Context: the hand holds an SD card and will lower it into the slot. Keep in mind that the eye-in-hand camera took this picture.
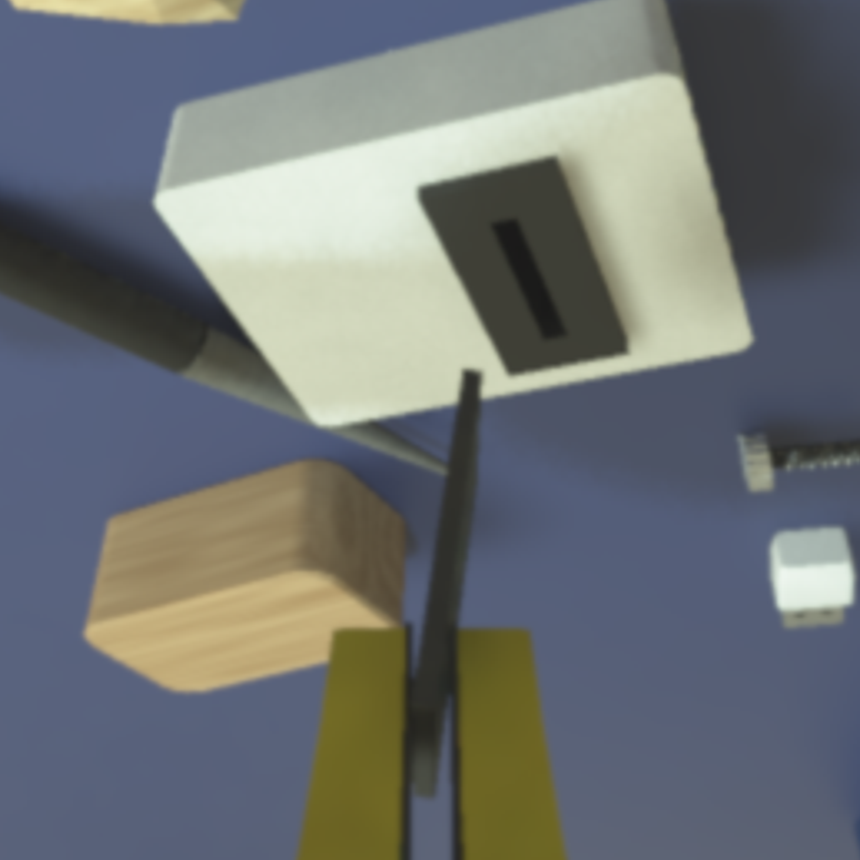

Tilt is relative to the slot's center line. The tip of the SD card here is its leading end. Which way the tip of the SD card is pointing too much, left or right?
It points too much to the right.
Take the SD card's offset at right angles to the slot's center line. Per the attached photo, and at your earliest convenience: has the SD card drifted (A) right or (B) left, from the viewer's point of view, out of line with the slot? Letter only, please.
B
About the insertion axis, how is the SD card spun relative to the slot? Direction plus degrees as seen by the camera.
CW 18°
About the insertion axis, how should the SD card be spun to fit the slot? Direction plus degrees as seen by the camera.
CCW 18°
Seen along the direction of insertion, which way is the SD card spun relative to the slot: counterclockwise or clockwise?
It's spun clockwise.
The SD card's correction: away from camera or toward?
Away from the camera.
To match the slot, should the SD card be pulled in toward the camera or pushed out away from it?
Pushed out
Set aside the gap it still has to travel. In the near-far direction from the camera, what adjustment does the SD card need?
Move it farther from the camera.
